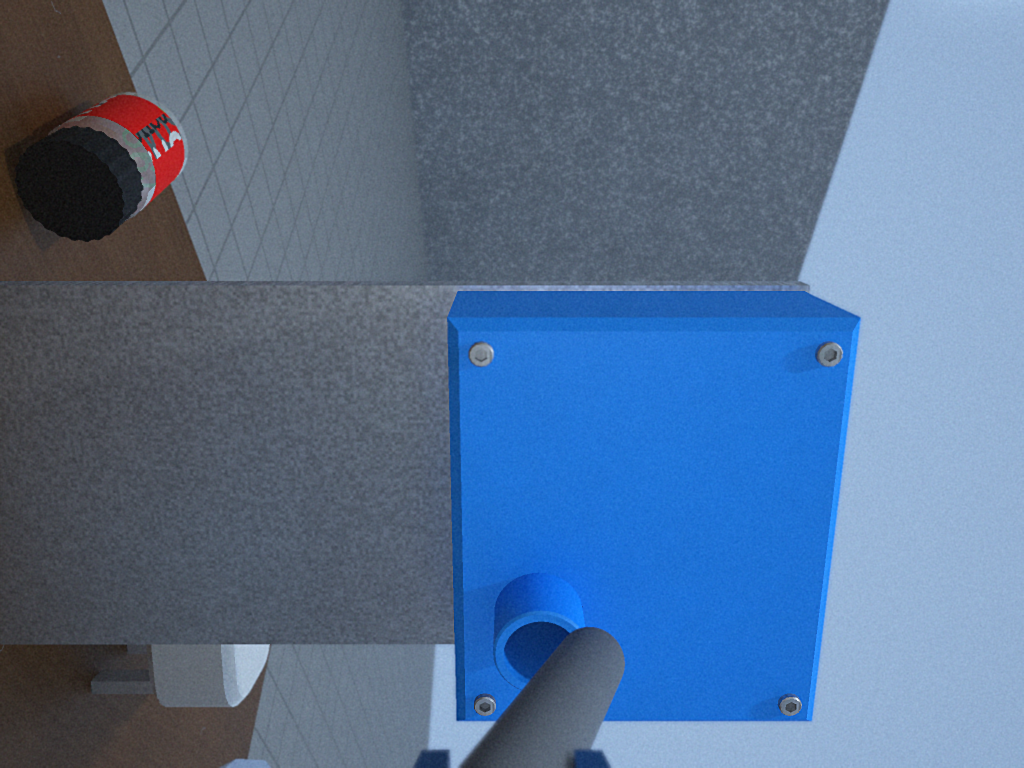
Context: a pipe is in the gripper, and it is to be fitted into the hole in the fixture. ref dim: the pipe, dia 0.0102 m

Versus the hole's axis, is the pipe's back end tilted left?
Yes
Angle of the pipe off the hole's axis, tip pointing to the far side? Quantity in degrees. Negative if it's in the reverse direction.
22
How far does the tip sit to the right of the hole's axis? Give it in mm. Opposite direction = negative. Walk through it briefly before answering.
Tip at (591, 661), hole at (540, 654)
Gap along the axis ≈ 6.8 mm
Pushed straight in, it lands at (587, 635)
Its miss has a component of 47.9 px right
Scale that way ≈ 6.23 px/mm
Offset = 47.9 / 6.23 = 7.7 mm
So: 7.7
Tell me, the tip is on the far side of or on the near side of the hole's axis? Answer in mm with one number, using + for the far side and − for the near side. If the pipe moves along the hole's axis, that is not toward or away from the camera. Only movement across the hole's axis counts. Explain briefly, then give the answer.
Tip at (591, 661), hole at (540, 654)
Gap along the axis ≈ 6.8 mm
Pushed straight in, it lands at (587, 635)
Its miss has a component of 14.6 px to the near side
Scale that way ≈ 5.43 px/mm
Offset = 14.6 / 5.43 = 2.7 mm
So: -2.7
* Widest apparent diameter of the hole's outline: 74 px
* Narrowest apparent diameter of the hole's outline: 64 px
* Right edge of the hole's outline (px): (578, 650)
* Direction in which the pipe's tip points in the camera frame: [0.25, 0.08, 0.96]
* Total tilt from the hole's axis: 25 degrees
